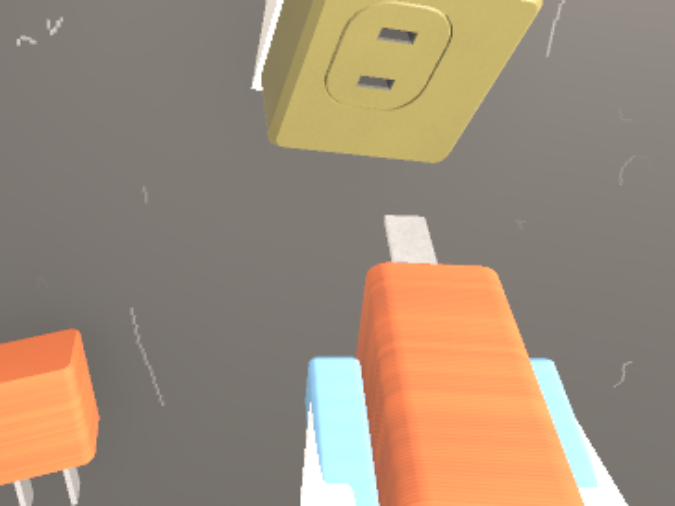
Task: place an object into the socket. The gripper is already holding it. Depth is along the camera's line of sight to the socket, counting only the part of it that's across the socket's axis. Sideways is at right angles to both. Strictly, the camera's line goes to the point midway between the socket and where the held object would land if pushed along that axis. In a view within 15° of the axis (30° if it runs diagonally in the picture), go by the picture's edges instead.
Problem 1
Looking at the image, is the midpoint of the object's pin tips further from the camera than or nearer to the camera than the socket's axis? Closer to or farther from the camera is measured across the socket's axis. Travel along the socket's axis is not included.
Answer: Further
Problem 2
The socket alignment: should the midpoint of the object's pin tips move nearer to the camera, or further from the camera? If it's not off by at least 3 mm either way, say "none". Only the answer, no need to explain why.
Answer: Nearer
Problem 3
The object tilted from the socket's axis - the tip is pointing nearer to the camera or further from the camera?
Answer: Further
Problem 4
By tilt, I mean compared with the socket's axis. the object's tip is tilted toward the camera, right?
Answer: no
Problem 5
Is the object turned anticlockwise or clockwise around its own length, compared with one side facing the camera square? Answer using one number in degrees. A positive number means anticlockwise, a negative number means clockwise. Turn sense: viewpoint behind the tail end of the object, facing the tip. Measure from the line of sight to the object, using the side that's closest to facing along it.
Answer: -15
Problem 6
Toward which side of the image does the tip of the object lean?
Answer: Right
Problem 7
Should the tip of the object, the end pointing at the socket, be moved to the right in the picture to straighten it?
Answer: No
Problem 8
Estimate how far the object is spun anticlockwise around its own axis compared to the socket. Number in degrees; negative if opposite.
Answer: +13
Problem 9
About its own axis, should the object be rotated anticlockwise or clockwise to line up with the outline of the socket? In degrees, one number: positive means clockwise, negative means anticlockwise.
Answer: +13
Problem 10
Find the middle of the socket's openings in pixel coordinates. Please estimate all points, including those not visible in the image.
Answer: (386, 60)
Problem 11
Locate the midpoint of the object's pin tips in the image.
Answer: (399, 245)
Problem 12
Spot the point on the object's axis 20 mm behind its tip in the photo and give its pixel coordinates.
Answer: (422, 355)
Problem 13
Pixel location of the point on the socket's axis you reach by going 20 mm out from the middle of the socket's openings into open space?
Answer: (413, 129)
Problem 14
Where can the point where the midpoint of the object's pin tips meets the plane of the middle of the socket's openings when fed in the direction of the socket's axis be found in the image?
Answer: (354, 96)
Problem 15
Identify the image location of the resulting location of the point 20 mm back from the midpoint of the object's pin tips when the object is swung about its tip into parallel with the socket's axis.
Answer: (436, 368)
